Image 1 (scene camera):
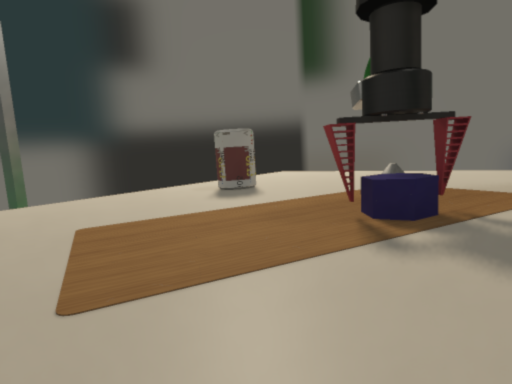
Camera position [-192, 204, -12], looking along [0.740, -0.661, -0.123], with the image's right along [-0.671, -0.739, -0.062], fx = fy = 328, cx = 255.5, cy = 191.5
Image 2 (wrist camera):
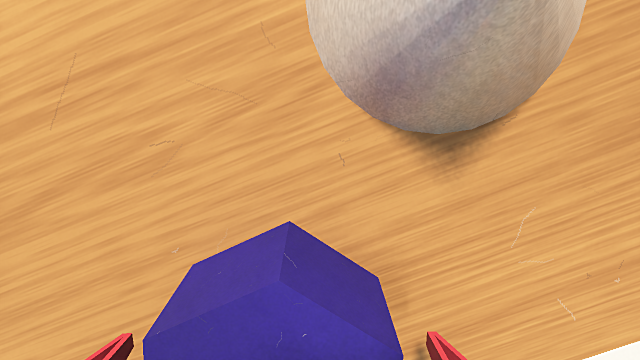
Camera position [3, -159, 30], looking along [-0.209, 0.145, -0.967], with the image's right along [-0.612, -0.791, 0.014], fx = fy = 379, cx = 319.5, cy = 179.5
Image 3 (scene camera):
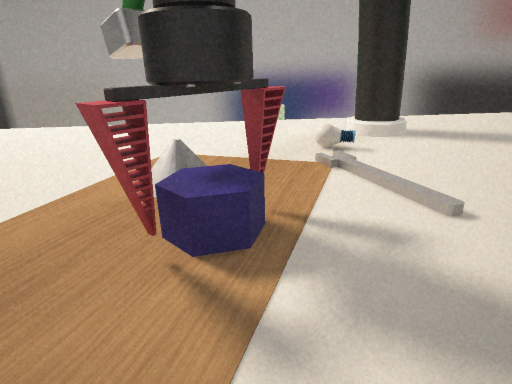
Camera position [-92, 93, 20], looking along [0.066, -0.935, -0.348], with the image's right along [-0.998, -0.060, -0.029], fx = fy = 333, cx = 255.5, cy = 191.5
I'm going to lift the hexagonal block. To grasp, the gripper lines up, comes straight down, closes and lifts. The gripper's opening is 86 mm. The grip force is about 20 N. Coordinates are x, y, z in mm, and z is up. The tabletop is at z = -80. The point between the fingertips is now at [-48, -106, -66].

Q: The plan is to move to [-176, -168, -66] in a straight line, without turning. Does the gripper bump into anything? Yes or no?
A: Yes
